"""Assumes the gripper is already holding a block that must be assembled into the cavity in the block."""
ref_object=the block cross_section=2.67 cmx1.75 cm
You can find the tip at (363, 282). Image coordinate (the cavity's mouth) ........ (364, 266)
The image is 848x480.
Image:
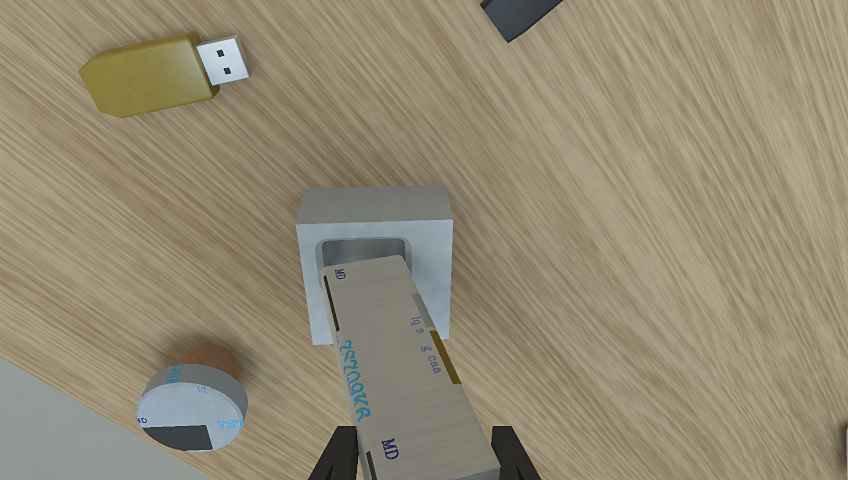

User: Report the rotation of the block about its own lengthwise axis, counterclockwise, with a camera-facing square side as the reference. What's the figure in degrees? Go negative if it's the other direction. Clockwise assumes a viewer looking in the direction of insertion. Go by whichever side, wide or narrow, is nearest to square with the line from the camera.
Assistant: -11.7
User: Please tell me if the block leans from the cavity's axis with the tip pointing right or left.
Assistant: Left
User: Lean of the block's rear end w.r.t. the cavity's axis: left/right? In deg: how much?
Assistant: Right, 12.7°
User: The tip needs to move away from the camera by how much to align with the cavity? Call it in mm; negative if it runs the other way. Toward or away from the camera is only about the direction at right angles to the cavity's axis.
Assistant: -0.5
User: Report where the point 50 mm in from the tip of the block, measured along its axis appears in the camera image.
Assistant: (402, 396)
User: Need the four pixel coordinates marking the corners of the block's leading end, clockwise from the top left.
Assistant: (319, 266), (402, 253), (403, 296), (325, 310)
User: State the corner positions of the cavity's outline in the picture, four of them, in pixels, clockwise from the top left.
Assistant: (320, 244), (405, 241), (406, 286), (325, 289)
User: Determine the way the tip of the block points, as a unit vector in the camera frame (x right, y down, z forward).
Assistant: [-0.29, -0.52, 0.80]
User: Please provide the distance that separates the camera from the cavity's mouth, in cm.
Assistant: 18.7 cm
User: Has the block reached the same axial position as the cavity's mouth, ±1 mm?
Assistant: No
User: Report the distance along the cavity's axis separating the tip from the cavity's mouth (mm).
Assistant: 8.5 mm
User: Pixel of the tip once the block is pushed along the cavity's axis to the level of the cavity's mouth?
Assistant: (364, 267)
